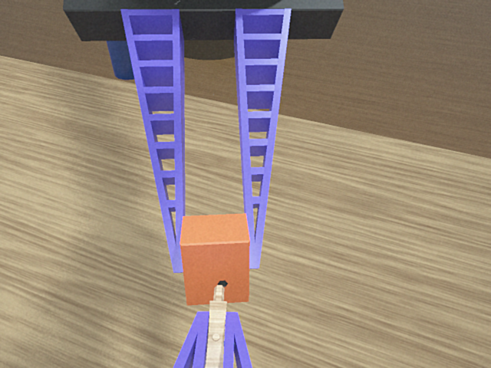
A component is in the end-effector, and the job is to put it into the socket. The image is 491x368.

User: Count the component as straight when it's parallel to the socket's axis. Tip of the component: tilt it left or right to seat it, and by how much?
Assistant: Left by 4°
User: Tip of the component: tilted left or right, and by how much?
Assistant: Right by 4°
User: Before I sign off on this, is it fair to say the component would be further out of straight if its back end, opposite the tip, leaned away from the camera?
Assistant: Yes
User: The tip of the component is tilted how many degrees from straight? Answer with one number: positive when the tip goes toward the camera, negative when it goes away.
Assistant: +4°
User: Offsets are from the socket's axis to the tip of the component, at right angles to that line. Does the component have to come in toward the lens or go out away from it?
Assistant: out
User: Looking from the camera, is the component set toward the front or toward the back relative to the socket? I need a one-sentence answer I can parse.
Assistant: It is set toward the front.
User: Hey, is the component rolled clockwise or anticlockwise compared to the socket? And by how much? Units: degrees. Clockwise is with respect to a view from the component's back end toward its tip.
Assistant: Hard to tell from this view: somewhere between 24° clockwise and 10° anticlockwise. I'd look again from closer, or from another side.
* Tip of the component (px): (219, 287)
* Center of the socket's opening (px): (222, 283)
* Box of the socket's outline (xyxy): [217, 280, 227, 287]
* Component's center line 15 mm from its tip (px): (216, 325)
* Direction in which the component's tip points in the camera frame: [-0.01, -0.57, 0.82]
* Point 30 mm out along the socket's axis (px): (225, 360)
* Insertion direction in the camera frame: [-0.08, -0.51, 0.85]
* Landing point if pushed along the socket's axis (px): (219, 281)
